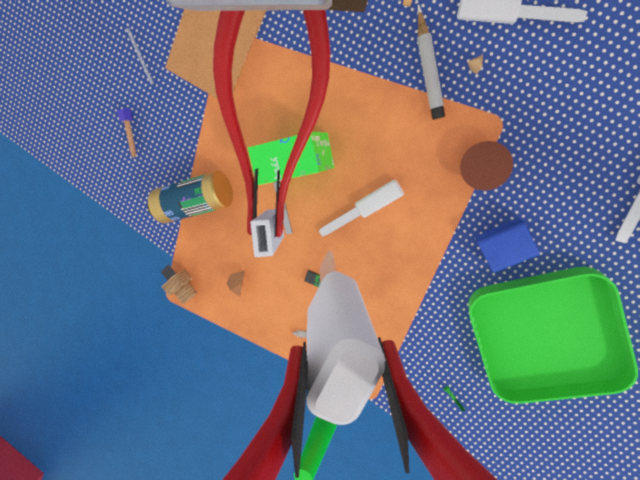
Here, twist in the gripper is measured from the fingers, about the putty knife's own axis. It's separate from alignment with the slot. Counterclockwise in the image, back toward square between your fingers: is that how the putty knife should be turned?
Yes
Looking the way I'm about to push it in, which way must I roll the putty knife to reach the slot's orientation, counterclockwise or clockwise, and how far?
Counterclockwise, 30.5°.
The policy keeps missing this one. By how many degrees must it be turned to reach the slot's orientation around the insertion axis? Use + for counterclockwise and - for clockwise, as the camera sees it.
30.5°
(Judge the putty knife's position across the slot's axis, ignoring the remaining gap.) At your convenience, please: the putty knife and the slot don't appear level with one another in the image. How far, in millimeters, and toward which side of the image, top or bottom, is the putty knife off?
Toward the bottom, 9.5 mm
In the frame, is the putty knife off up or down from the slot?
down
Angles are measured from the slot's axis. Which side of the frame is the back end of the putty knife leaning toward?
Right
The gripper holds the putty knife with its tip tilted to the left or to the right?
The tip is tilted to the left.
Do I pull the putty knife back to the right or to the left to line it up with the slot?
left
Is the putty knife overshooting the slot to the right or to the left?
right
